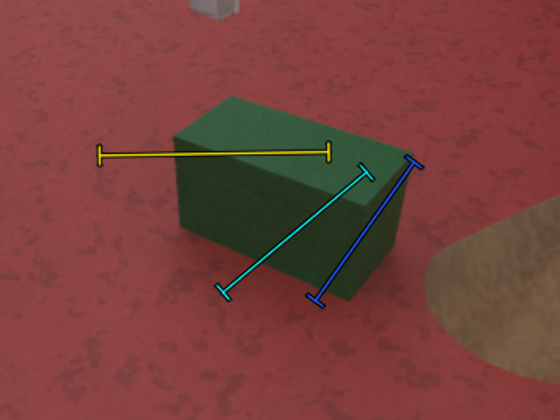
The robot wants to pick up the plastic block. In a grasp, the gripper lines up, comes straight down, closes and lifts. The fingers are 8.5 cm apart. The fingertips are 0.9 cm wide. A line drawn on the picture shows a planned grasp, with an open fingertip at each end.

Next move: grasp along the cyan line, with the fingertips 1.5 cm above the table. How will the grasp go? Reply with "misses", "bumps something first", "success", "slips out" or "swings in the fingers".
success
